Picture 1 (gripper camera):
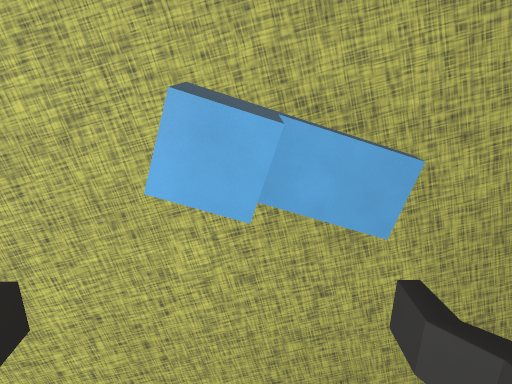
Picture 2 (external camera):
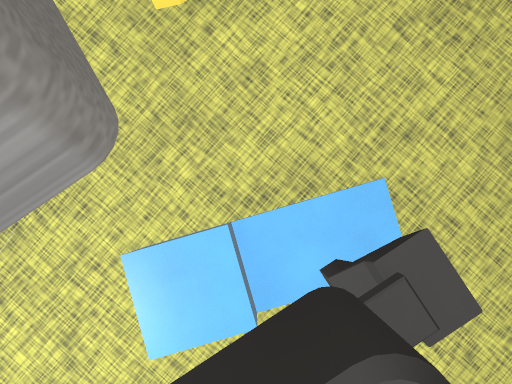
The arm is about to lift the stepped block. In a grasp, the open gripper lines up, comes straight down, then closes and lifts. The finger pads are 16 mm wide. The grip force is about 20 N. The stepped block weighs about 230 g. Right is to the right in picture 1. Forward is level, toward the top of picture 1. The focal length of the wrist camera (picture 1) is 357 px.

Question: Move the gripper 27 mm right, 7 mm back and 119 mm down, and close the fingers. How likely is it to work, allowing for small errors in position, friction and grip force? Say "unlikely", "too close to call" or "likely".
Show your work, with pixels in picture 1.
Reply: Open fingertips: (189, 189) and (360, 189)
Their height above the table: 25 mm
Way in: a finger hits the stepped block at (182, 204).
Answer: unlikely

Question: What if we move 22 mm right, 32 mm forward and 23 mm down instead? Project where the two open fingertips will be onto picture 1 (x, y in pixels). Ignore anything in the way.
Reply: (117, 172) and (447, 173)

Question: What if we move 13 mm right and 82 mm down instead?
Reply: (148, 200) and (356, 200)

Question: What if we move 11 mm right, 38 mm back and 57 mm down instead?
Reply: (139, 296) and (360, 295)

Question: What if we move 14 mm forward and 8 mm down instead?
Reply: (30, 247) and (388, 246)
